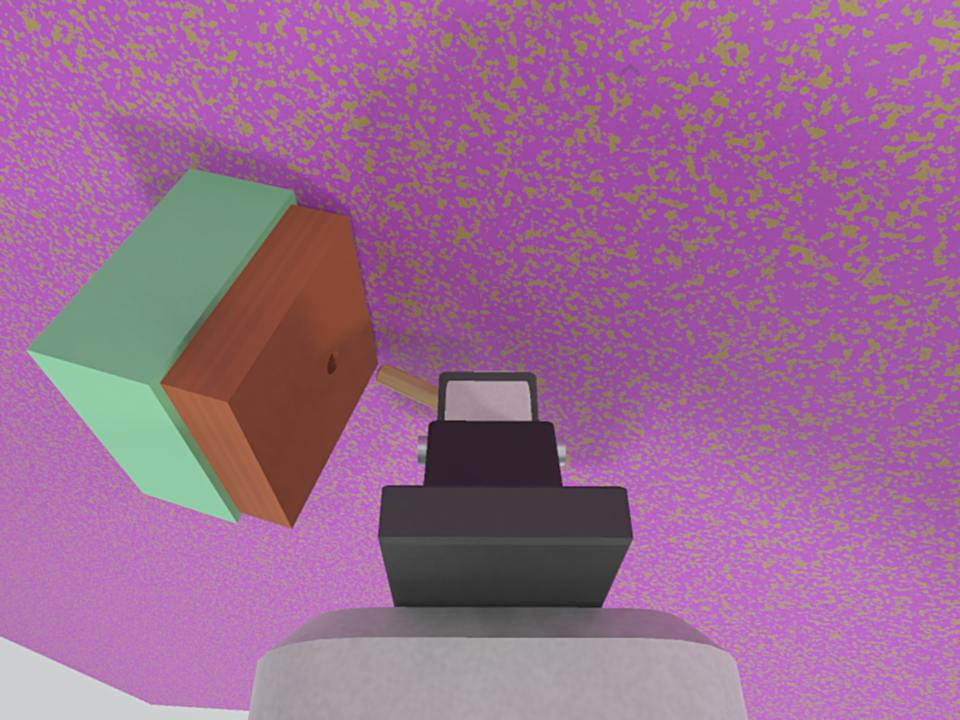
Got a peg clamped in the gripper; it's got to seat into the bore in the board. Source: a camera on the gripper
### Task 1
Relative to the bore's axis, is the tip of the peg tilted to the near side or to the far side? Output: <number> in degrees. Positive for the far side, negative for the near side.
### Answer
-2
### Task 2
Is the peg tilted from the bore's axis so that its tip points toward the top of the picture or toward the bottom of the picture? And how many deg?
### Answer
Up, 9°
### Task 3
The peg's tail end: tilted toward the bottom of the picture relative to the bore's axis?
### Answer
Yes
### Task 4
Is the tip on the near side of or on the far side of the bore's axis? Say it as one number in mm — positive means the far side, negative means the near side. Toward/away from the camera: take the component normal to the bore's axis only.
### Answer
7.4
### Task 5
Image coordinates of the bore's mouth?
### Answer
(333, 362)
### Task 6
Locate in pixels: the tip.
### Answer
(379, 371)
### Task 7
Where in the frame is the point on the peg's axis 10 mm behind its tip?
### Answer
(422, 391)
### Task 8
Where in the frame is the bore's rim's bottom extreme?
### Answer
(329, 374)
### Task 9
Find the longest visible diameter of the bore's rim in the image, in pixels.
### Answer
24 px
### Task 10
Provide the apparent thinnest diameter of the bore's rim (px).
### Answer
10 px
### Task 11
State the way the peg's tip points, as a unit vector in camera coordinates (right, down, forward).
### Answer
[-0.90, -0.40, 0.18]
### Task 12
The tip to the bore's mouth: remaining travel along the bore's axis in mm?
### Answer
7.2 mm
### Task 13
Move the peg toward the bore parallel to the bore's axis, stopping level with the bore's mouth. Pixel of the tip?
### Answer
(347, 363)
